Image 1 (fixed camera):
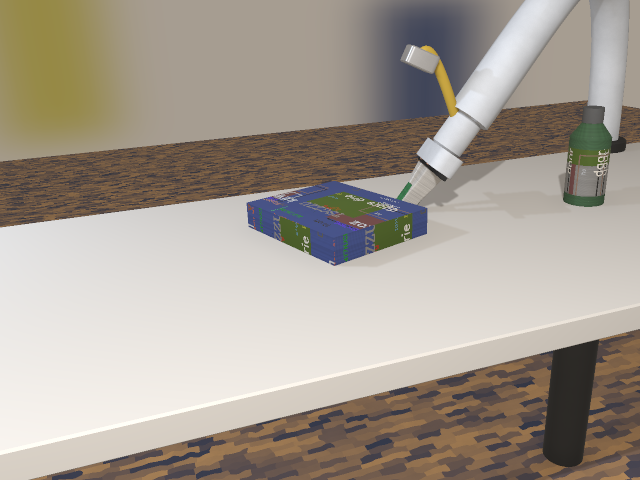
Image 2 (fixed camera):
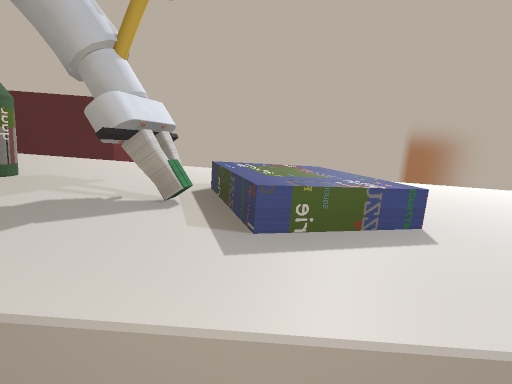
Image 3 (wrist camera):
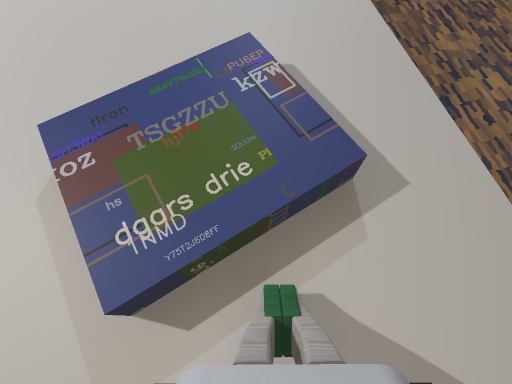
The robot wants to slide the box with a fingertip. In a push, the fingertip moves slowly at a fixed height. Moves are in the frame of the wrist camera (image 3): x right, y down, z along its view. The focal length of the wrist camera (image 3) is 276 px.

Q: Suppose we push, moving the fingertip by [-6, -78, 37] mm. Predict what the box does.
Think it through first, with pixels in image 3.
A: The push goes from [279, 302] to [267, 181].
In image 3, it goes mostly up.
The center of mass is at [199, 152]. Projected to the push's height, it's at [201, 158].
The push's line passes right of the center of mass.
Pushing up, right of the center of mass, turns it counterclockwise.
Answer: It slides, and turns counterclockwise by about 15° (seen from above).

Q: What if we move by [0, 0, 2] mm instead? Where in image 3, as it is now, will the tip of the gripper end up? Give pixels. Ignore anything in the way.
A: [278, 301]

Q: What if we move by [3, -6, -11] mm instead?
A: [286, 299]

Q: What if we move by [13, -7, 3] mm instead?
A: [298, 290]

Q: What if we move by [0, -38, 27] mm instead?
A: [276, 235]

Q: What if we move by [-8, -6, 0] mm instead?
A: [267, 293]
